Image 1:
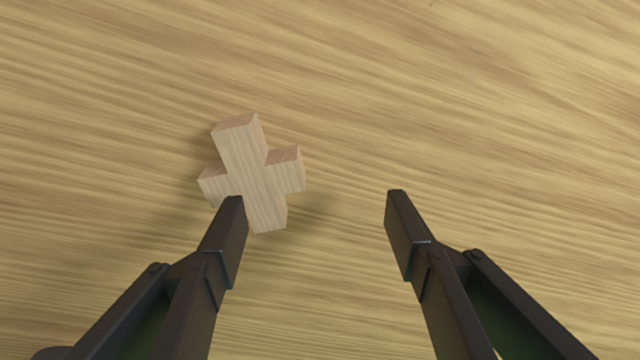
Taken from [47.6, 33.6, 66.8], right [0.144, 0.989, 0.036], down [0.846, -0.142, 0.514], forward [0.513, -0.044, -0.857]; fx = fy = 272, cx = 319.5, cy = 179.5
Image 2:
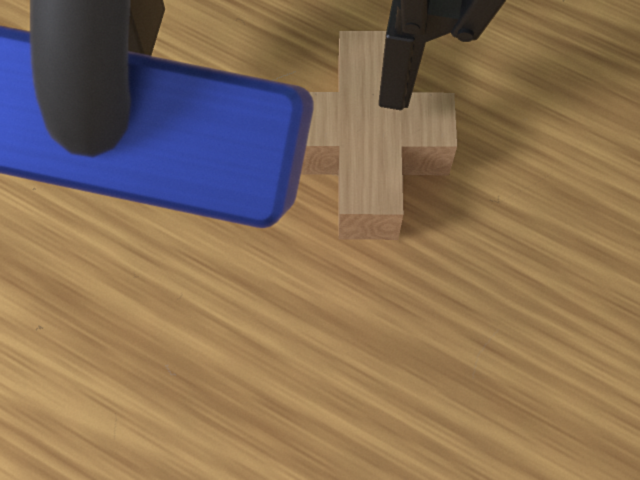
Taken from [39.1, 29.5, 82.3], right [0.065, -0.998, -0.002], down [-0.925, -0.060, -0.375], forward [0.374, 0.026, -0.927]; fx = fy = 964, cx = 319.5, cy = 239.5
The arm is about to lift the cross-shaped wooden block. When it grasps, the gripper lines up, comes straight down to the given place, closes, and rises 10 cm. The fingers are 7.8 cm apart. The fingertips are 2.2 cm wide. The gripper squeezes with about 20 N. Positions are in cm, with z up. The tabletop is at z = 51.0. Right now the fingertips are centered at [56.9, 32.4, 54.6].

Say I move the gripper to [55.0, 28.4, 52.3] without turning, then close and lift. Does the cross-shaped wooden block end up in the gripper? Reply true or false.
true

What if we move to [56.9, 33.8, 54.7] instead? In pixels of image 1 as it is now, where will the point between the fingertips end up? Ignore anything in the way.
[339, 208]

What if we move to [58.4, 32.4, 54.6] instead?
[319, 229]

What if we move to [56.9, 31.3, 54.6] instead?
[295, 213]

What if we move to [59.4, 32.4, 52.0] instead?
[319, 215]
